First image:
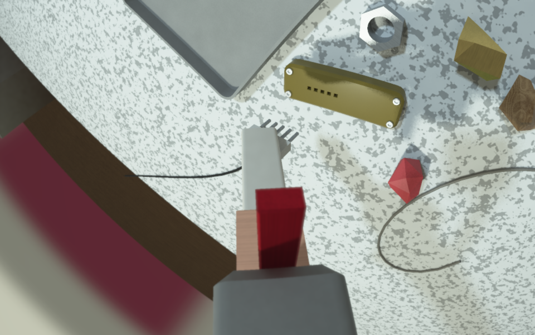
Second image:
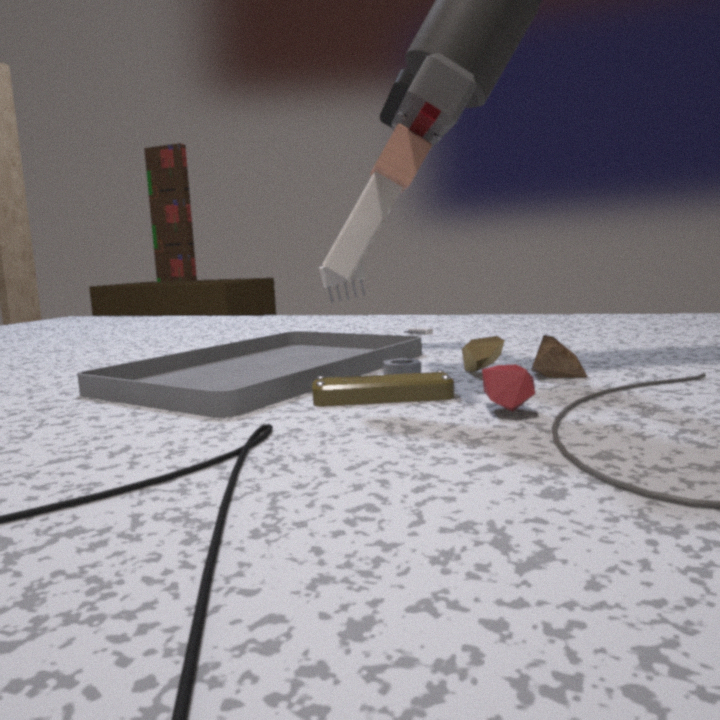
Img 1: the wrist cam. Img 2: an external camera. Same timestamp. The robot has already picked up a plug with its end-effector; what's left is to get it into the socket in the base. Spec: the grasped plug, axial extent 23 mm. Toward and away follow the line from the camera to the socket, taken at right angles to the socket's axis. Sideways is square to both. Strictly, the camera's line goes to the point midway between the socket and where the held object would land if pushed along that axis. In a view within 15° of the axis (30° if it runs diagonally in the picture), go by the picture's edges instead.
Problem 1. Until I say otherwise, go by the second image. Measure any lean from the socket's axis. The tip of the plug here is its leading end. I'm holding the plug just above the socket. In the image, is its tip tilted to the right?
Yes
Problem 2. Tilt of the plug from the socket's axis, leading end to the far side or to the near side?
far side
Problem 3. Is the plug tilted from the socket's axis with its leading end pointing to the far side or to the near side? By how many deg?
5° to the far side
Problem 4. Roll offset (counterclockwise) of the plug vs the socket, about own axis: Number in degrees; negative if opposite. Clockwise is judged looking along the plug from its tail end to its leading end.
0
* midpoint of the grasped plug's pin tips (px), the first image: (283, 126)
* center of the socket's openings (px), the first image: (322, 91)
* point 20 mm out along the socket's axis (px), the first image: (312, 104)
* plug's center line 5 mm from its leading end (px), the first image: (278, 130)
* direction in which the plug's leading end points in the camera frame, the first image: [0.62, -0.60, 0.50]
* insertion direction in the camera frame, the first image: [0.47, -0.61, 0.63]
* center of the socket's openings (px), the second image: (361, 380)
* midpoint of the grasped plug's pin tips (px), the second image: (348, 299)
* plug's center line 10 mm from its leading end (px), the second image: (344, 283)
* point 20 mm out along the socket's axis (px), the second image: (360, 349)
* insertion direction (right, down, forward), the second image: [0.04, 0.99, 0.17]
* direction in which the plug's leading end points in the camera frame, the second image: [0.22, 0.94, 0.25]
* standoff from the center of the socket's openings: 52 mm
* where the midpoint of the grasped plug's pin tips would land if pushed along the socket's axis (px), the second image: (352, 380)
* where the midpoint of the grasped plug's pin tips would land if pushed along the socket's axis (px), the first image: (314, 89)
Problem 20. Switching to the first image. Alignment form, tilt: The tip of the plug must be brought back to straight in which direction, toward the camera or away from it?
The tip must be brought back 9° away from the camera.
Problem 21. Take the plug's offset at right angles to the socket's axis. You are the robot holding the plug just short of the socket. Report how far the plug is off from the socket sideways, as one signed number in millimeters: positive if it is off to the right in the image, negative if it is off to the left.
-5 mm
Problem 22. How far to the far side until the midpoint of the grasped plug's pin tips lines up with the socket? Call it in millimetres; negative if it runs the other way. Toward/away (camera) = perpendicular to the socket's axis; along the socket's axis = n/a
-3
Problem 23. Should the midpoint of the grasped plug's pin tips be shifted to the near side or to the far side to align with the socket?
near side
